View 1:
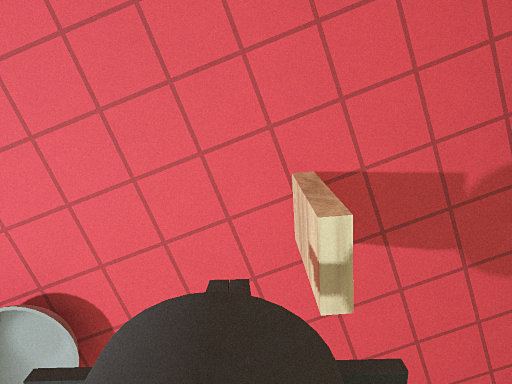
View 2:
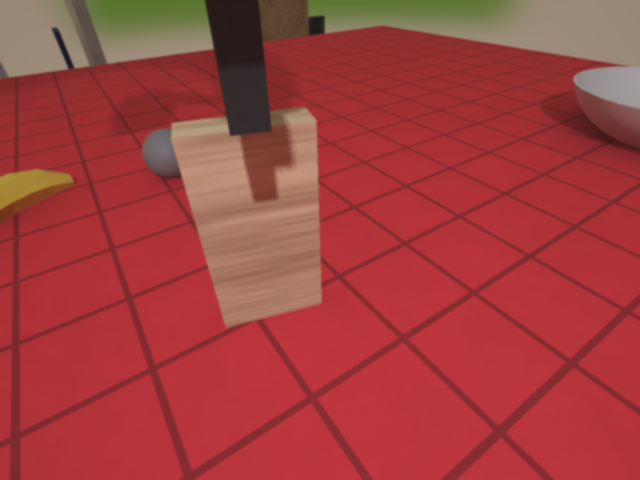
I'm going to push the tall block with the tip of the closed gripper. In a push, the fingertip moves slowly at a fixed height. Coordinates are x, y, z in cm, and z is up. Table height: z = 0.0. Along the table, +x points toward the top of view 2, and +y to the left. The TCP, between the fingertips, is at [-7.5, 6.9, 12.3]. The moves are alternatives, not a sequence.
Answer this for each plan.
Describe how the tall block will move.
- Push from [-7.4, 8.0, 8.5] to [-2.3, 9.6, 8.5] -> It starts to tip over.
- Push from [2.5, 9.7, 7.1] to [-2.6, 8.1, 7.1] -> It starts to tip over.
